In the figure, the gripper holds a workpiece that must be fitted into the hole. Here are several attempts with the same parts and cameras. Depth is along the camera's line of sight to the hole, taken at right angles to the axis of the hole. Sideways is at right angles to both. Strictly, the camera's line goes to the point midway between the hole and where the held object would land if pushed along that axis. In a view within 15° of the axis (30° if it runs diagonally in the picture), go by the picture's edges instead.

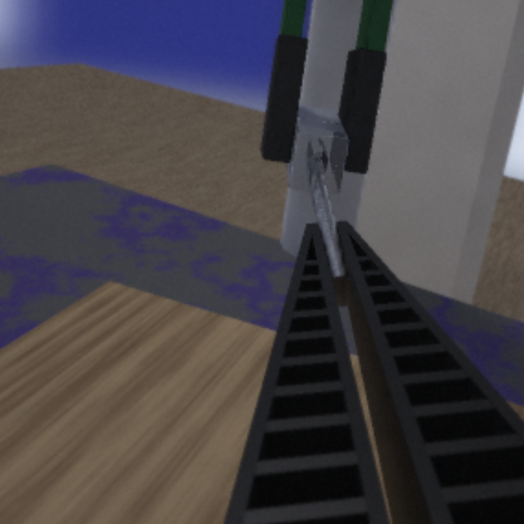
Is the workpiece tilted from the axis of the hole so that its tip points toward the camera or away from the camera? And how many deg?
0°

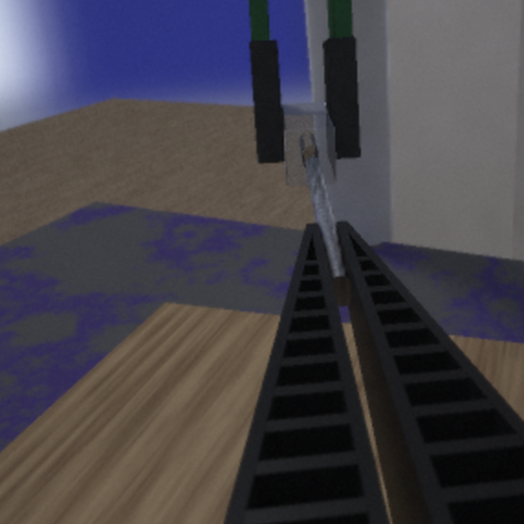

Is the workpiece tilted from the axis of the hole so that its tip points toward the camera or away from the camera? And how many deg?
0°

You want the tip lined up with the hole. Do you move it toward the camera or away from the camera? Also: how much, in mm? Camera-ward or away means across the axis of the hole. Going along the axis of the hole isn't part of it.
0.0 mm

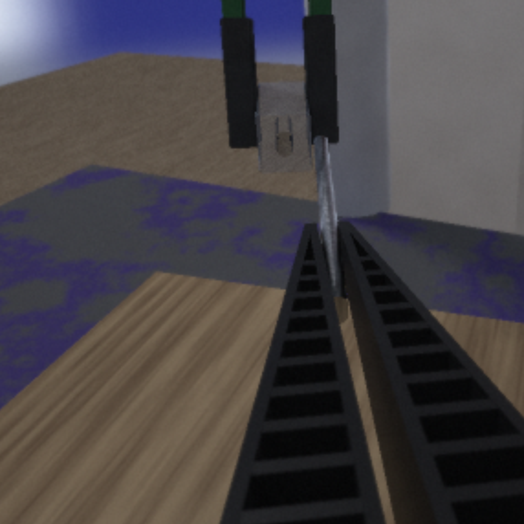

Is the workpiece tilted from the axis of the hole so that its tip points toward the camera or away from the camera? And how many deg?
5° toward

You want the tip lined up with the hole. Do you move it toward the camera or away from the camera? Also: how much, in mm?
1.2 mm toward

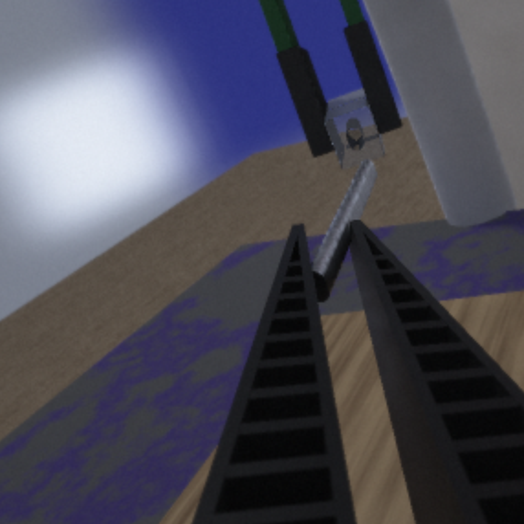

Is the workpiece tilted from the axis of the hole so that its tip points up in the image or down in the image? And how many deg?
1° up

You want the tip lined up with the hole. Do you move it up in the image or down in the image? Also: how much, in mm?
2.1 mm up

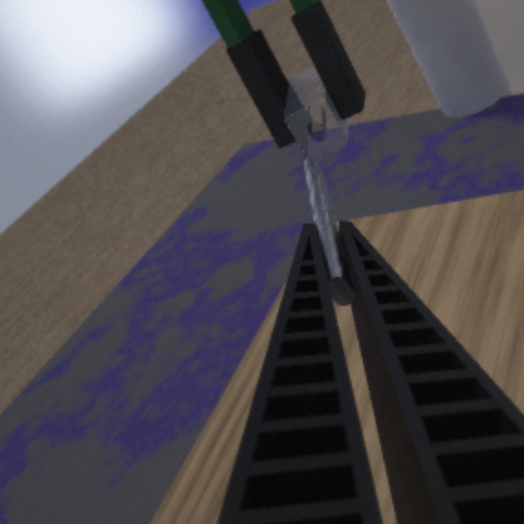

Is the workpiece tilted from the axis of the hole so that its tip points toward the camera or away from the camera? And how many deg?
11° away

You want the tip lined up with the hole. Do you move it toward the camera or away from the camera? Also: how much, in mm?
2.9 mm away

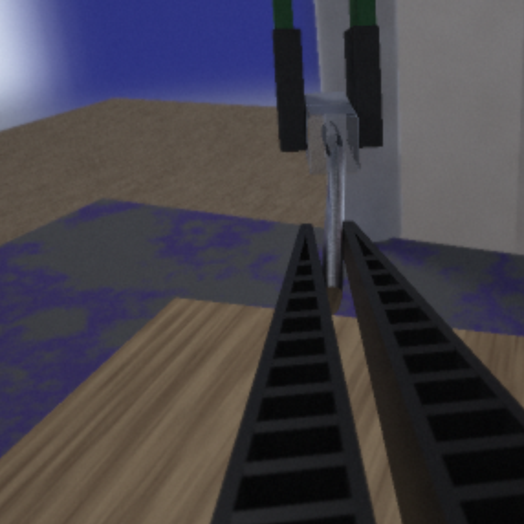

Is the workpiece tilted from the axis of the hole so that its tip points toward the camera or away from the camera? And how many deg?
2° toward

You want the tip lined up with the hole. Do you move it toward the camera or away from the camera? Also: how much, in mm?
0.1 mm toward

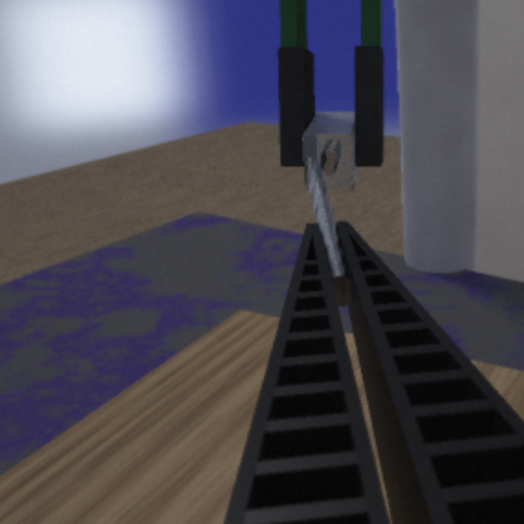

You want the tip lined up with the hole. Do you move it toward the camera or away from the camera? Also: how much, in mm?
0.3 mm away

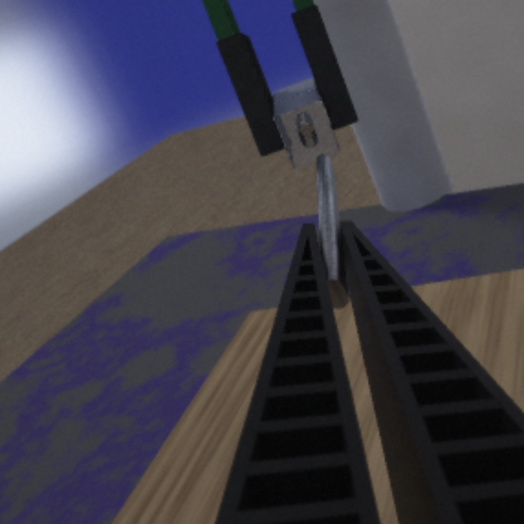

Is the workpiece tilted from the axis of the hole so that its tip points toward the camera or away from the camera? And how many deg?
0°

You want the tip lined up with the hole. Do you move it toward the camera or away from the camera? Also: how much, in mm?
6.9 mm toward
